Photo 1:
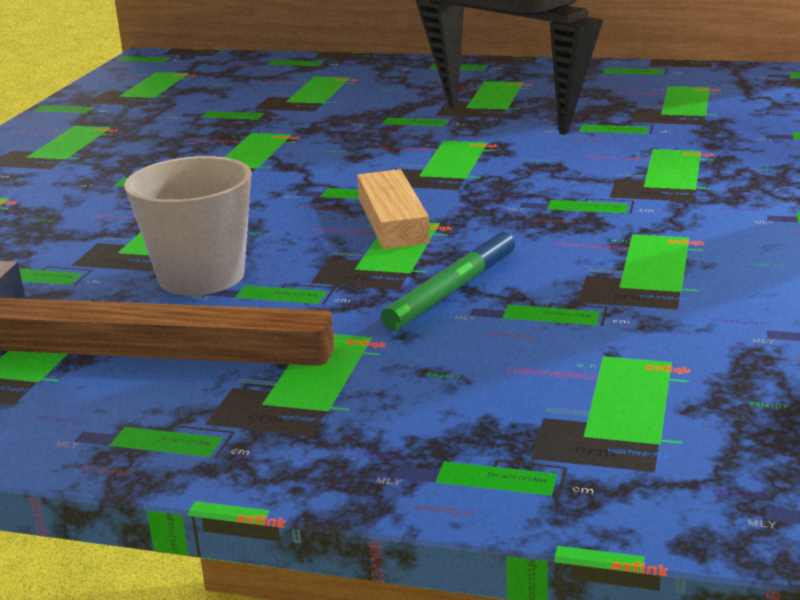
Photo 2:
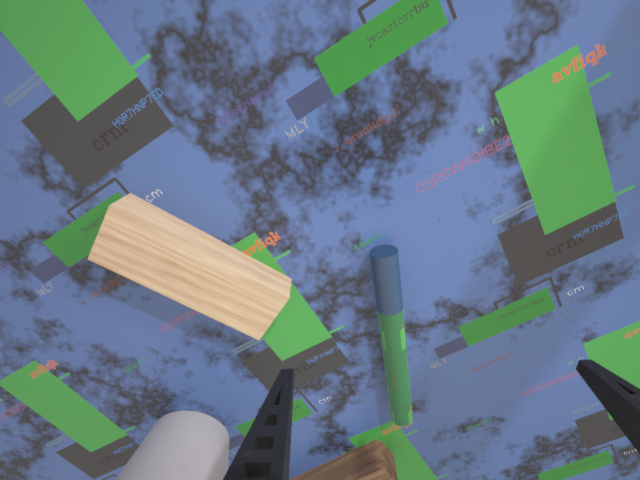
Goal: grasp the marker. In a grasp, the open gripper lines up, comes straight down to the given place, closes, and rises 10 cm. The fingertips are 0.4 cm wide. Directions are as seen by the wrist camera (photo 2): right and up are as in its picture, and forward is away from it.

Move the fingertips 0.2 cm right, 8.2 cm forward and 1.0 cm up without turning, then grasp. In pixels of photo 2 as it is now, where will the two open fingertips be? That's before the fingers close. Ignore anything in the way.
(308, 300) and (473, 295)

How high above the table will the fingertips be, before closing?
2.1 cm

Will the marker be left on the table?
Yes
